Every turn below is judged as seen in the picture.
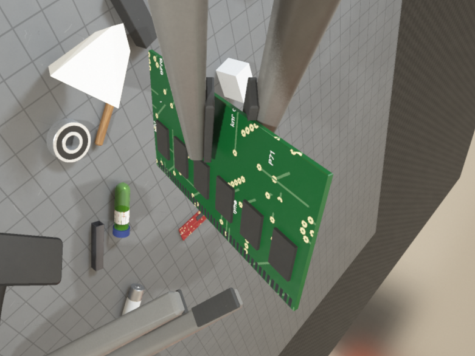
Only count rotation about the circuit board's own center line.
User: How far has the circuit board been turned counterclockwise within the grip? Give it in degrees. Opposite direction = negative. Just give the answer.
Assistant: 31
